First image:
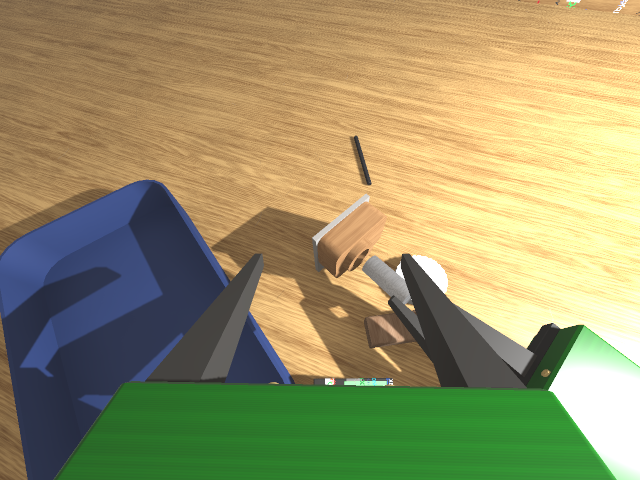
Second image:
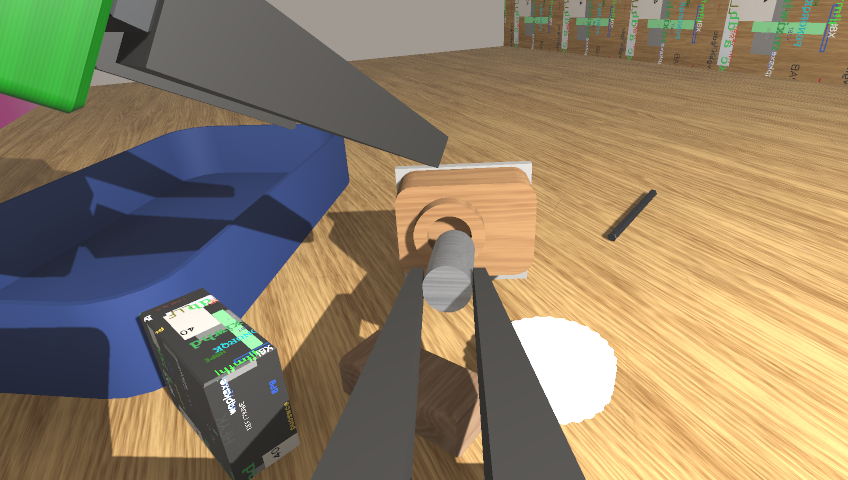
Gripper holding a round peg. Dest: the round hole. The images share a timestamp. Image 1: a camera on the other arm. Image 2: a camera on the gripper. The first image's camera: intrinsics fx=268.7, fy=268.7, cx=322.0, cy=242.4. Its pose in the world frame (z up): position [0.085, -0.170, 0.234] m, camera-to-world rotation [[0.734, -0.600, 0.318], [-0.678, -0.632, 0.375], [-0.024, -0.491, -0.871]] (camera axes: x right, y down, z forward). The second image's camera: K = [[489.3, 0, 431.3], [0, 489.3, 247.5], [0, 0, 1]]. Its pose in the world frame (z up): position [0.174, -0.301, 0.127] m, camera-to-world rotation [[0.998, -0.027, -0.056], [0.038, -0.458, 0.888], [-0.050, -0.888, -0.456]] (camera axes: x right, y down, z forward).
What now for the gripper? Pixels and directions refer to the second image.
Swing the round peg's tail end 4.3 degrees right and 8.6 degrees farther from the camera, pivoting on its tip. Move the round peg 2 mm left and 2 mm closer to the camera. Then push it straight in.
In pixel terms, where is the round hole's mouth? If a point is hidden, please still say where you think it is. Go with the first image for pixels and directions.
[361, 257]
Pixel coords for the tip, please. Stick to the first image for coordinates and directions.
[369, 263]
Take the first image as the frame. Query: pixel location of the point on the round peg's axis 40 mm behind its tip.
[408, 297]
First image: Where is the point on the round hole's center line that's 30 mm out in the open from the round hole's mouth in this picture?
[390, 282]
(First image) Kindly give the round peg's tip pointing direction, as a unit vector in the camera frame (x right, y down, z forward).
[-0.62, -0.59, 0.52]
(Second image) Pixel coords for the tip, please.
[454, 249]
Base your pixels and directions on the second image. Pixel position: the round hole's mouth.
[449, 236]
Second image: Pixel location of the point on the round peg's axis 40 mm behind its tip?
[447, 289]
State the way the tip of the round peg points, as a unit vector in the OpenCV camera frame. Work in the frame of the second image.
[0.10, -0.32, 0.94]
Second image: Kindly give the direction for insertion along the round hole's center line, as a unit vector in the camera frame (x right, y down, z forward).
[0.02, -0.46, 0.89]
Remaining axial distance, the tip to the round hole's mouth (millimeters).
8 mm
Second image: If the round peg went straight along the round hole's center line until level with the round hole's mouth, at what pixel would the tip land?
[454, 240]
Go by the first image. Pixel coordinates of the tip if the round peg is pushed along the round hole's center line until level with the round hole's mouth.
[362, 257]
